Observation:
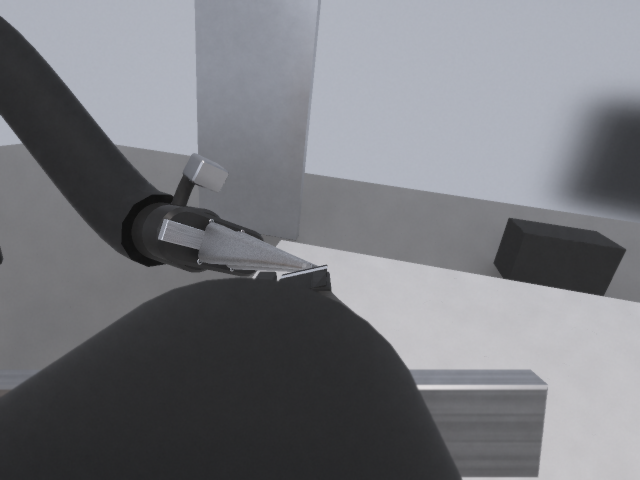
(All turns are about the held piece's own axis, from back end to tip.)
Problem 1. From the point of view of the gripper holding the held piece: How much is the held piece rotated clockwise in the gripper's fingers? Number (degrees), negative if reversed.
-13.0

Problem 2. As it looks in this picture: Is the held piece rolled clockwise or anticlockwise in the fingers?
Anticlockwise

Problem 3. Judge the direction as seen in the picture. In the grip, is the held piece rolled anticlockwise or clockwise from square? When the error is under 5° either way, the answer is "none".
Anticlockwise

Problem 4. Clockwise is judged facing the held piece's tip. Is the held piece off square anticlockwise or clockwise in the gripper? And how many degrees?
Clockwise, 13.0°
